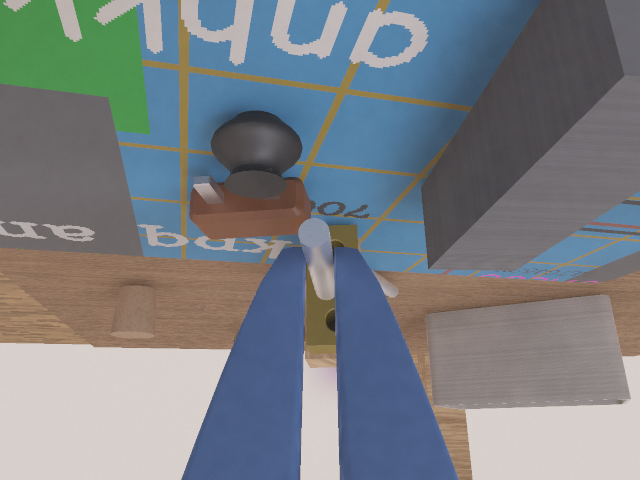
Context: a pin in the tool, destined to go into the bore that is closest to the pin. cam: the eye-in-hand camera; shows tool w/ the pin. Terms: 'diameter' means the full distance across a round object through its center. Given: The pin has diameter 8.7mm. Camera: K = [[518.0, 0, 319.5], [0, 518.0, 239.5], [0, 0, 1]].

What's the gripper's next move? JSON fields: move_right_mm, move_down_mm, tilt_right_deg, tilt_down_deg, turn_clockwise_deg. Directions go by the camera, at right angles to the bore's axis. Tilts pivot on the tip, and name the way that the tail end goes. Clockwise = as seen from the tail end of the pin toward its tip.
{"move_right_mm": 3.4, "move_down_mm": 5.4, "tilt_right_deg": 2, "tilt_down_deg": 0, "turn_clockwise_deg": 0}

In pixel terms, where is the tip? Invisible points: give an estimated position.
(326, 289)

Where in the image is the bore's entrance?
(336, 319)

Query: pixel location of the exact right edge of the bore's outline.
(347, 319)

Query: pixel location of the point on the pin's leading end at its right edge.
(337, 289)

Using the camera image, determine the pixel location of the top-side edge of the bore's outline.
(336, 308)

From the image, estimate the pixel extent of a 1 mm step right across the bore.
2.3

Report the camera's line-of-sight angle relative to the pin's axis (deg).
16 degrees

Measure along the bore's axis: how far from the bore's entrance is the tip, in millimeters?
Unclear when looking along the axis: probably 23 to 47 mm. A side view would help.

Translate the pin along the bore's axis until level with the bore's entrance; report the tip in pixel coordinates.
(328, 307)

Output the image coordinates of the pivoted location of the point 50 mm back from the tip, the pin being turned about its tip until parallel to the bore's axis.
(321, 245)

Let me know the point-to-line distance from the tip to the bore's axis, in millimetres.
6.3 mm
